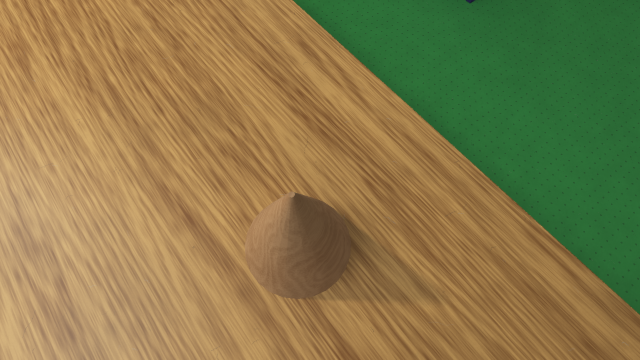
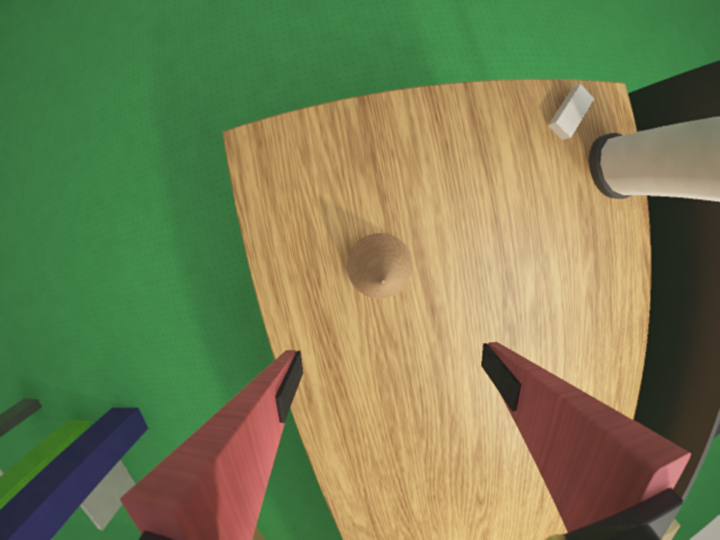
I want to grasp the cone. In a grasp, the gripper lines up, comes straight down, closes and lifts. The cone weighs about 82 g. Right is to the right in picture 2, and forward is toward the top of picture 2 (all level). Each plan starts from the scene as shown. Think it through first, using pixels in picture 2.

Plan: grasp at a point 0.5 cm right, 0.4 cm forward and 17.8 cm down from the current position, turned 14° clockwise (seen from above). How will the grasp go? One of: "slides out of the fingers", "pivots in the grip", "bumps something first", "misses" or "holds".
Open fingertips: [342, 266] and [425, 284]
Their height above the table: 6.3 cm
Way in: clear.
The fingers overlap it by 2.2 cm from their tips.
Width at the pads: 2.1 cm
Once gripped, the pads press on it about 25° from head-on.
Weight: about 82 g
Center of mass: [380, 269], 0.2 cm horizontally from the middle of where it's gripped
The pads can hold that.
Answer: holds

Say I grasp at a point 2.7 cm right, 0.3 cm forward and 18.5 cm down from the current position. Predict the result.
Open fingertips: [364, 276] and [446, 273]
Their height above the table: 5.6 cm
Way in: clear.
The fingers overlap it by 2.9 cm from their tips.
Width at the pads: 2.7 cm
Once gripped, the pads press on it about 25° from head-on.
Weight: about 82 g
Center of mass: [380, 269], 0.0 cm horizontally from the middle of where it's gripped
The pads can hold that.
Answer: It's held firmly, and lifts cleanly.

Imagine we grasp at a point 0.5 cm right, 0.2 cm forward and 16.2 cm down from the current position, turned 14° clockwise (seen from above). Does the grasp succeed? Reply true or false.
Open fingertips: [340, 270] and [428, 289]
Their height above the table: 7.9 cm
Way in: clear.
The fingers overlap it by 0.6 cm from their tips.
Width at the pads: 0.7 cm
Once gripped, the pads press on it about 25° from head-on.
Weight: about 82 g
Center of mass: [380, 269], 0.0 cm horizontally from the middle of where it's gripped
The pads can hold that.
Answer: true

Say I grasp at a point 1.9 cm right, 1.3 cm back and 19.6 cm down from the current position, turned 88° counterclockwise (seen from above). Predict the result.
Open fingertips: [398, 247] and [396, 326]
Their height above the table: 4.5 cm
Way in: clear.
The fingers overlap it by 1.9 cm from their tips.
They meet a corner or a slope.
That's too steep for friction to hold.
Answer: It slips out as the fingers close.

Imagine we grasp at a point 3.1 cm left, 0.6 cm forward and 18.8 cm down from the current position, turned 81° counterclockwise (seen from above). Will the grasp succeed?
Open fingertips: [343, 310] and [352, 229]
Their height above the table: 5.3 cm
Way in: clear.
Between the pads: nothing. They close 1.3 cm to the side of it.
Answer: No
